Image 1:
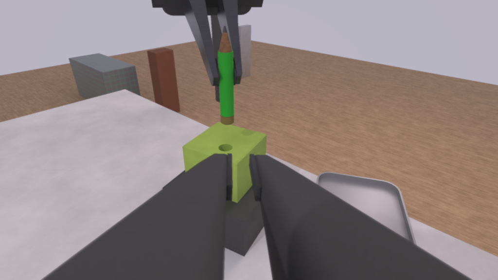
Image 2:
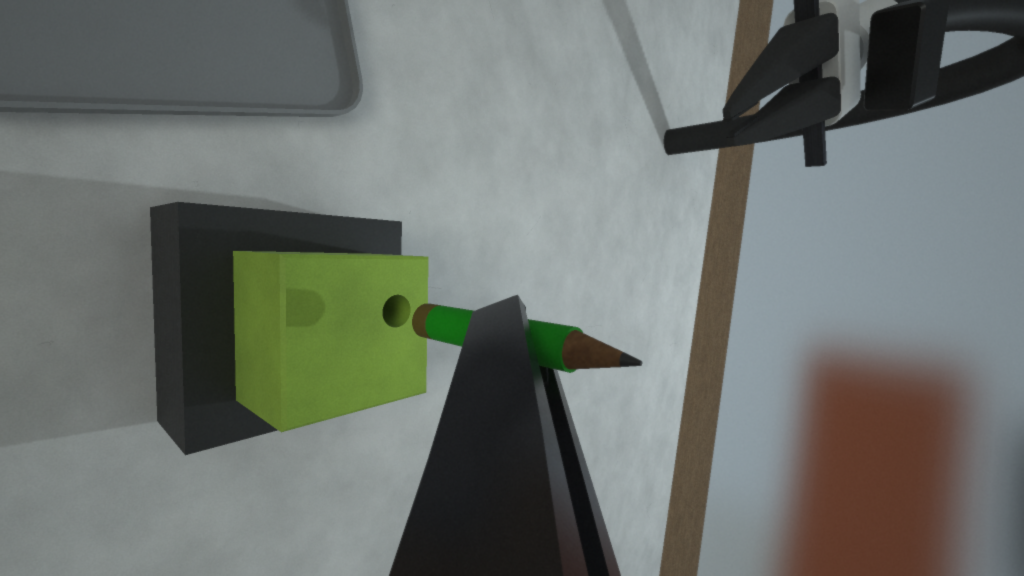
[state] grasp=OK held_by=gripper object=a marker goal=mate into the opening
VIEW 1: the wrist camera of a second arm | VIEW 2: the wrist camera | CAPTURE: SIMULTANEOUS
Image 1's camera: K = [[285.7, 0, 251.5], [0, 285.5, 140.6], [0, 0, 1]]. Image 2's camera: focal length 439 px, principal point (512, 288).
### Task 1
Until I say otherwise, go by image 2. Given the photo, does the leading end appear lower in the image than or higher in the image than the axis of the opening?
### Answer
Lower

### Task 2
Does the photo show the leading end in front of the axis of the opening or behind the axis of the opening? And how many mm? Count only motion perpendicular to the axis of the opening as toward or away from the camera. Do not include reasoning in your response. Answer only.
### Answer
5.7 mm in front

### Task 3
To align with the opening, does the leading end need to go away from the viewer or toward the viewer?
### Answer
Away
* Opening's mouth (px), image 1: (225, 147)
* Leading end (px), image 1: (227, 122)
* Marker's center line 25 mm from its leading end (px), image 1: (226, 101)
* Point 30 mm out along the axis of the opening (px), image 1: (224, 124)
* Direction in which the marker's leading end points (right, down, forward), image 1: [-0.02, 0.87, 0.50]
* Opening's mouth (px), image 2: (396, 311)
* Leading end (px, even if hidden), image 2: (424, 320)
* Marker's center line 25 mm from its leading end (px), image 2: (463, 327)
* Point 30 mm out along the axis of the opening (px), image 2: (435, 318)
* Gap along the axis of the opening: 29.7 mm
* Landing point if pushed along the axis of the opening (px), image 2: (386, 312)
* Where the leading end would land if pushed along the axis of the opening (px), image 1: (228, 145)
